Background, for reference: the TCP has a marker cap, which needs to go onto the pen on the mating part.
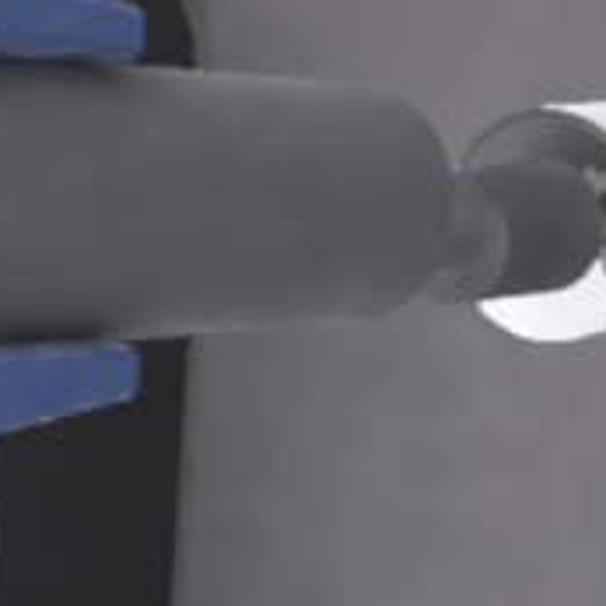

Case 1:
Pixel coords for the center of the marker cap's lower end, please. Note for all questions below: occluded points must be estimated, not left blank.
[354, 202]
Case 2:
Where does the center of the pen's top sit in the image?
[382, 251]
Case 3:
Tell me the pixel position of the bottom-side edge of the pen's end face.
[385, 273]
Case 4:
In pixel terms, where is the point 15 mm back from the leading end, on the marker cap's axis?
[195, 201]
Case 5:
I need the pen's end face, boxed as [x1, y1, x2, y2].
[362, 228, 401, 273]
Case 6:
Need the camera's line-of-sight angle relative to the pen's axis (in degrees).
32
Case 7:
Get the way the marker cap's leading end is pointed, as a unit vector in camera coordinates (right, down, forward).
[0.42, 0.04, 0.91]
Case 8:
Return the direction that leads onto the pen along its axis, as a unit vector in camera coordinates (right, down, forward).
[0.41, -0.04, 0.91]
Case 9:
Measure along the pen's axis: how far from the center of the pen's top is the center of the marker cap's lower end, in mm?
6 mm
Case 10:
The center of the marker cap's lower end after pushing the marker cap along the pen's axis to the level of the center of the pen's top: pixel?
[411, 195]
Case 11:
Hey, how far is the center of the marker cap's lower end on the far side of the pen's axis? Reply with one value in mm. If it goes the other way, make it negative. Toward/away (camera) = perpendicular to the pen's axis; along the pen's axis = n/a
-3
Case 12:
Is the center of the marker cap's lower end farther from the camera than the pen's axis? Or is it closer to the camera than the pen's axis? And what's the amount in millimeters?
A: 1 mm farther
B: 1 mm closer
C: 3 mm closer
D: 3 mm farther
C
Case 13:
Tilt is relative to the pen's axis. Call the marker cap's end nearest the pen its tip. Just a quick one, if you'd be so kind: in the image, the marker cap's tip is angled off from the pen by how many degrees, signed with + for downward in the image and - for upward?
+4°
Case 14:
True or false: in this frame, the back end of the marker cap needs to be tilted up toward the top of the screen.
False
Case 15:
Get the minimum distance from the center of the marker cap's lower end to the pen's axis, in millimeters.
4
